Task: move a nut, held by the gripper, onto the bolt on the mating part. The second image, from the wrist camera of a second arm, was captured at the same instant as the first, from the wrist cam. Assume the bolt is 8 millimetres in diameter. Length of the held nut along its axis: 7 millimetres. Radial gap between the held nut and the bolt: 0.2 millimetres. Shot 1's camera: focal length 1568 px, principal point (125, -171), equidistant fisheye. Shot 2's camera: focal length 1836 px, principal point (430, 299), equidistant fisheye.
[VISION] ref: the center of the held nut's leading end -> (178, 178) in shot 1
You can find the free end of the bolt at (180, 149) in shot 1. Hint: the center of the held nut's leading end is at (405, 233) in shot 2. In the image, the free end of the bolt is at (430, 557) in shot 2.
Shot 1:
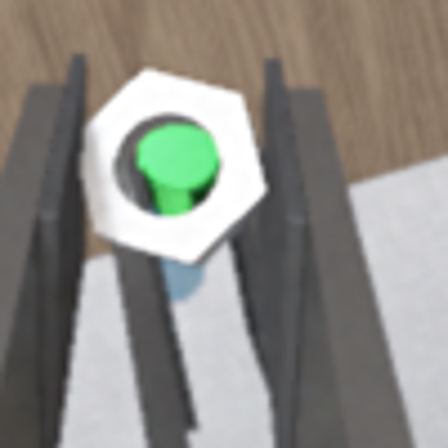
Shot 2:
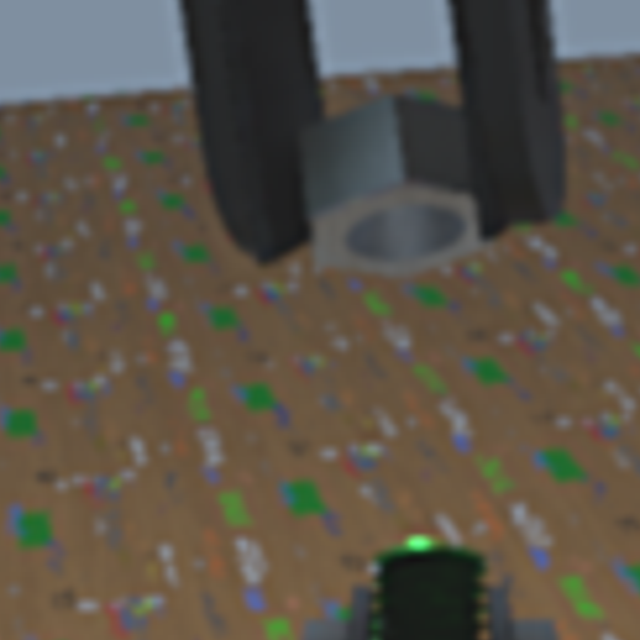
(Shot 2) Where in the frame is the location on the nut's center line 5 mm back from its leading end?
(396, 169)
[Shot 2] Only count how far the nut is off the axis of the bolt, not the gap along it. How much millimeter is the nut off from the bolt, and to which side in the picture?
1.7 mm to the left
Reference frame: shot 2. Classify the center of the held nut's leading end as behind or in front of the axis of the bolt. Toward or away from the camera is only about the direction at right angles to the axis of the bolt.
in front
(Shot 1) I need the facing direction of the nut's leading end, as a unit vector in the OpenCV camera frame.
[0.16, 0.36, 0.92]
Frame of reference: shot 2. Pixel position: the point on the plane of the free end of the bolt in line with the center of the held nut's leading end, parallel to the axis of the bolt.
(403, 534)
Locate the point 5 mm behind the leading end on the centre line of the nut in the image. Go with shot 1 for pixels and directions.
(170, 168)
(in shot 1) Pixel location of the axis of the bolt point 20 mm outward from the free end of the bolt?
(182, 106)
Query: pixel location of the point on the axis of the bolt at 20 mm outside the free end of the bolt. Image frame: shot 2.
(430, 281)
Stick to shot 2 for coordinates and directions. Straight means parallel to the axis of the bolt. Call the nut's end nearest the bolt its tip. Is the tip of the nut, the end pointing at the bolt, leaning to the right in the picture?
Yes
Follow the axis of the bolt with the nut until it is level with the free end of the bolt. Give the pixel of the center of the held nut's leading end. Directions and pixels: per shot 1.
(177, 213)
